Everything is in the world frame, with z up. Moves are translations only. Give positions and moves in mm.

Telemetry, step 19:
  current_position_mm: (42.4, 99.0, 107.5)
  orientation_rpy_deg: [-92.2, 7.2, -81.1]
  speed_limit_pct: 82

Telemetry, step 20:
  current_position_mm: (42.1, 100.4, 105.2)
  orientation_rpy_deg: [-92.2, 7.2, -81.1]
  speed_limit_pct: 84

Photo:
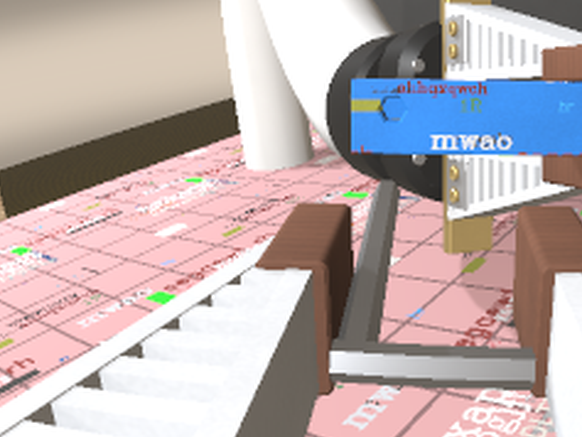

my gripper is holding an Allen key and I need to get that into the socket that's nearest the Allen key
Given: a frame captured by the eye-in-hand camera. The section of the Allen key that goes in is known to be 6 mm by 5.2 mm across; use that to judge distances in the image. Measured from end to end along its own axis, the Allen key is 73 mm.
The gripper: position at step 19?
(42.4, 99.0, 107.5)
